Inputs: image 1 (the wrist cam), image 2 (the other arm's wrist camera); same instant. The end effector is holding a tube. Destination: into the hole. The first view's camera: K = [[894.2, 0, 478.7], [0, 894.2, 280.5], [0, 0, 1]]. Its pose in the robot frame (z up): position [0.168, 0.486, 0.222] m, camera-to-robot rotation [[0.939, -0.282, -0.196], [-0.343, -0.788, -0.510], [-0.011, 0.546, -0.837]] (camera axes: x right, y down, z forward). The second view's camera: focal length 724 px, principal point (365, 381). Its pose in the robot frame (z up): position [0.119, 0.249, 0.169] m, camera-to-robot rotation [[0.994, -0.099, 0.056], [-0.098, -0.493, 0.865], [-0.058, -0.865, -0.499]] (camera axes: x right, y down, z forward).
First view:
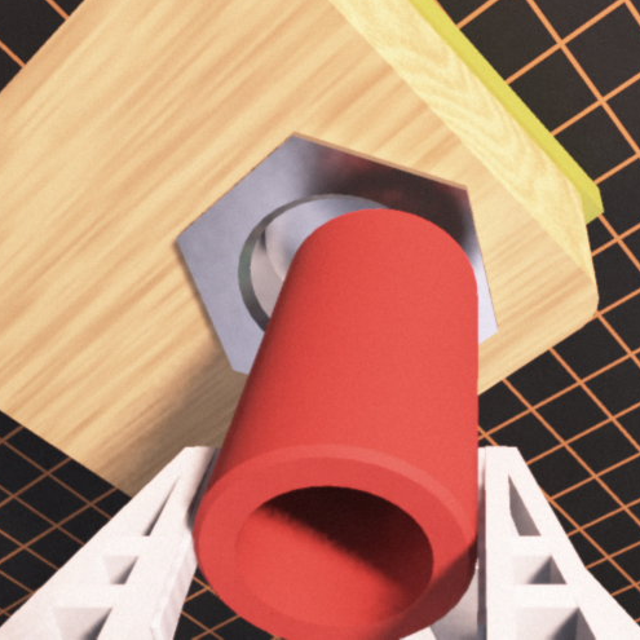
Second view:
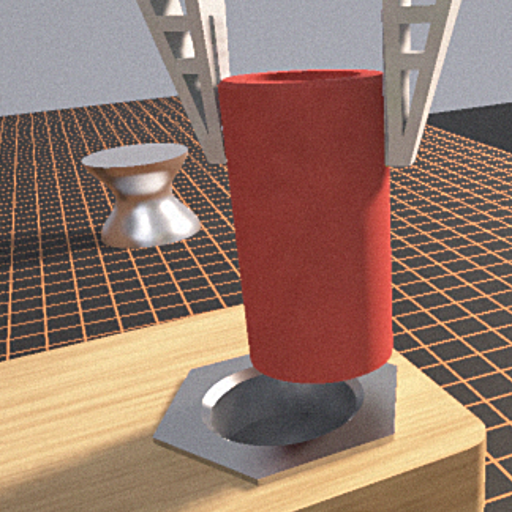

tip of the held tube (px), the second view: (321, 351)
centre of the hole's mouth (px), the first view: (342, 286)
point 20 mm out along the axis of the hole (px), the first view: (326, 348)
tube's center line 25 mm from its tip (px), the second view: (314, 252)
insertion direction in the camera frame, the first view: [0.01, -0.55, 0.84]
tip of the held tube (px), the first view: (382, 295)
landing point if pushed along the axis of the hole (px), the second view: (325, 390)
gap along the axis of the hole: 11.3 mm
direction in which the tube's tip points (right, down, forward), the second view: [0.03, 0.89, 0.46]
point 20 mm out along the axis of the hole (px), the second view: (273, 326)
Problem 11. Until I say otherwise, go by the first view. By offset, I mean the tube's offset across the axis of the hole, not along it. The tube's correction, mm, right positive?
-7.8 mm
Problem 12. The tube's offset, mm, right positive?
7.8 mm
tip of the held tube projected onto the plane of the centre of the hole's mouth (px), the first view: (388, 262)
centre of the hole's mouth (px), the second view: (282, 398)
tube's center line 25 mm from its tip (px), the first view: (367, 377)
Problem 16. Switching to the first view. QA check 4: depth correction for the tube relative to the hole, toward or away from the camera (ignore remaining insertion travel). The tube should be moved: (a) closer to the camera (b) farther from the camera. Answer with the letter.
b
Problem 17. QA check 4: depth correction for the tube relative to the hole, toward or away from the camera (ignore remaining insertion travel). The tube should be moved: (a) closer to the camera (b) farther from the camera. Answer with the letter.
b
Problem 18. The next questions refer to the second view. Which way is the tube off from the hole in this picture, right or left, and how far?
Right, 10.8 mm
